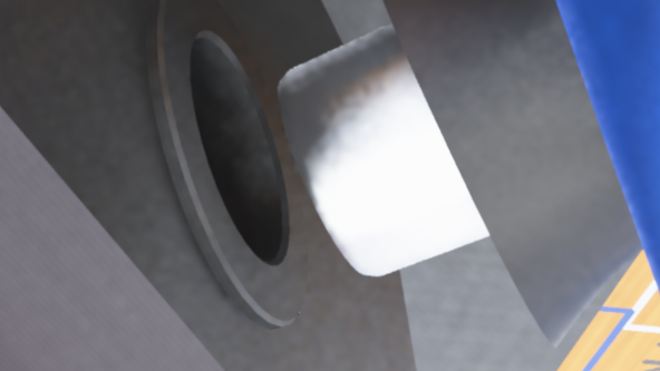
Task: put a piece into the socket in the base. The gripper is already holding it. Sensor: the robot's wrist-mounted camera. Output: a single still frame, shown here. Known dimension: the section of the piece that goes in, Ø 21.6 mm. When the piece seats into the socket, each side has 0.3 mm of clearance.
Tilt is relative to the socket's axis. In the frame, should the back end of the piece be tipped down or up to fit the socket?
down

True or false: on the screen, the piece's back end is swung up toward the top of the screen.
True

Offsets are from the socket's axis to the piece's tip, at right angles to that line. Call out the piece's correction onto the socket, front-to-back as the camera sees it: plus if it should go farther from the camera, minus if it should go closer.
-5 mm

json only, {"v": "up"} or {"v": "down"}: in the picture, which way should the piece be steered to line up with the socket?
{"v": "up"}
